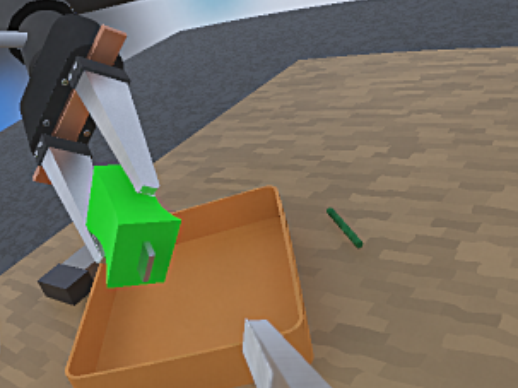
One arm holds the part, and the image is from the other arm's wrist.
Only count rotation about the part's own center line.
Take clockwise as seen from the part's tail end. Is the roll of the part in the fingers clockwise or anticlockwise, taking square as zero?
Clockwise

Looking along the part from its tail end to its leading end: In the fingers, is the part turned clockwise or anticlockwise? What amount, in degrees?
17 degrees clockwise

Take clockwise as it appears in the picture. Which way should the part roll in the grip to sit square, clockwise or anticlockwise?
Clockwise

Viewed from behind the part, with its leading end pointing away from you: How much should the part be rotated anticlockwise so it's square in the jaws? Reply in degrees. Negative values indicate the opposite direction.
17
